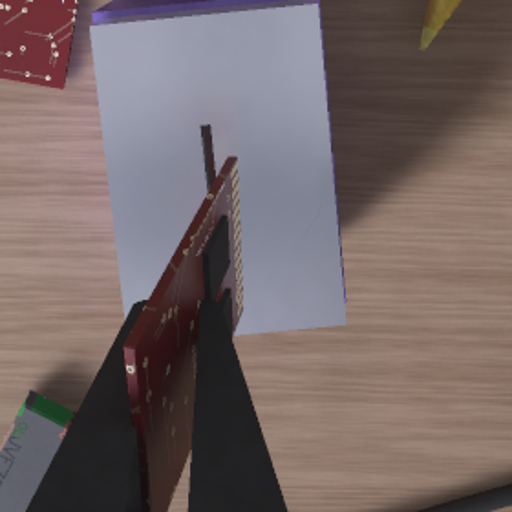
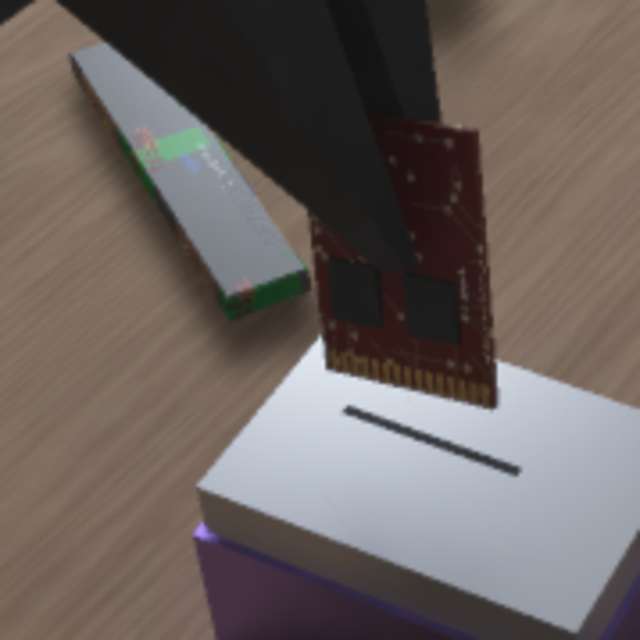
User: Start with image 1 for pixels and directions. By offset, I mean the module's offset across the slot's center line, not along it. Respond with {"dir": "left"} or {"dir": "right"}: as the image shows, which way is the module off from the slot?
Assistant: {"dir": "right"}

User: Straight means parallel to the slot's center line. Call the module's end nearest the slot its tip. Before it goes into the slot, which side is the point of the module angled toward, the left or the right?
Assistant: It's angled toward the right.

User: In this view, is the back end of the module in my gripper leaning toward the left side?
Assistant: Yes

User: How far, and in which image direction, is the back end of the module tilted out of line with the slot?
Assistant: 15° to the left

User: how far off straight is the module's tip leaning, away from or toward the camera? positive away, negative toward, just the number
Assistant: -14°

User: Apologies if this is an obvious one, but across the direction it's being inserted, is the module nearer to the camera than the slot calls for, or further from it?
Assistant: nearer

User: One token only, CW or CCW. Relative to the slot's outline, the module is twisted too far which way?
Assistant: CW

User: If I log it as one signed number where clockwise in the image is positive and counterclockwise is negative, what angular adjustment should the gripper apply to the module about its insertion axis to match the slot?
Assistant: -5°
